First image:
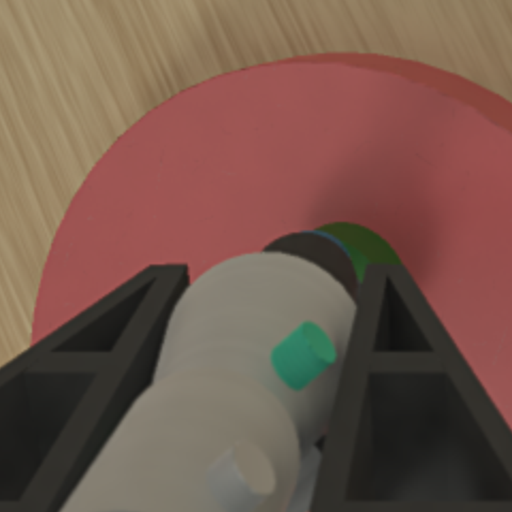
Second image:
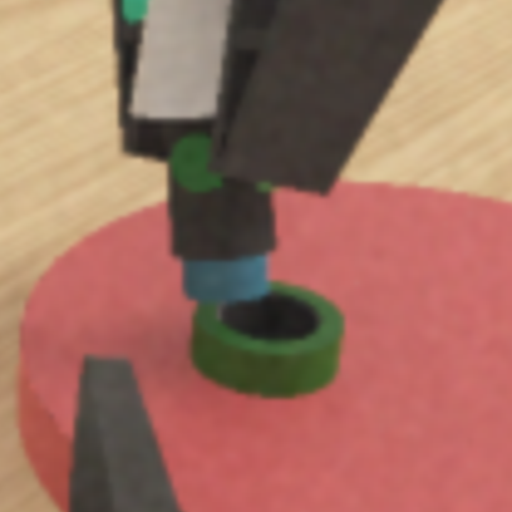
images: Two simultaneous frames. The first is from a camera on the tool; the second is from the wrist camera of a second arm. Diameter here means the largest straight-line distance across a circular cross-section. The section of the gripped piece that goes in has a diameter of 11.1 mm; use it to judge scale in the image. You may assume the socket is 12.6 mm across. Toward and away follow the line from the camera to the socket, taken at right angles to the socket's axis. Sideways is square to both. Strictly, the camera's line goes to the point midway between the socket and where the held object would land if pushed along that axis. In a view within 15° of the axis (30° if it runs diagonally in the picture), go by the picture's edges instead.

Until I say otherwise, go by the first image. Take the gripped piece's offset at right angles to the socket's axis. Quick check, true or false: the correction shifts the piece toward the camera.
False
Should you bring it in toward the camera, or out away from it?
Out away from it
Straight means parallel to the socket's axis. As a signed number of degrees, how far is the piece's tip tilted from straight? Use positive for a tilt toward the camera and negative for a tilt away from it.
-14.8°
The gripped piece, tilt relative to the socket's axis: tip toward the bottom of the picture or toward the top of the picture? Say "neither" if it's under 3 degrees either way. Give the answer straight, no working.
Up
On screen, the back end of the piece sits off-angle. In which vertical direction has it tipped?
Down
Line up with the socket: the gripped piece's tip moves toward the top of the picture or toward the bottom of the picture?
Down
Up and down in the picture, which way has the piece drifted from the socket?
Up
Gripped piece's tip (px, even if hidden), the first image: (311, 270)
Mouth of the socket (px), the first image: (324, 308)
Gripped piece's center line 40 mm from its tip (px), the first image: (221, 433)
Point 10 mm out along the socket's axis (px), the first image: (285, 338)
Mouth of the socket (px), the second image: (269, 315)
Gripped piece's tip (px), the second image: (226, 293)
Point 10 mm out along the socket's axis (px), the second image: (277, 247)
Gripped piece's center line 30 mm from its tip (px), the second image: (212, 60)
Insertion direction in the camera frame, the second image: [-0.03, 0.87, 0.49]
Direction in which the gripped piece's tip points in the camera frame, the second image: [0.09, 0.97, 0.21]
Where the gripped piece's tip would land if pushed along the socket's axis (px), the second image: (223, 321)
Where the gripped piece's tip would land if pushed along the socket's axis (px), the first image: (327, 260)
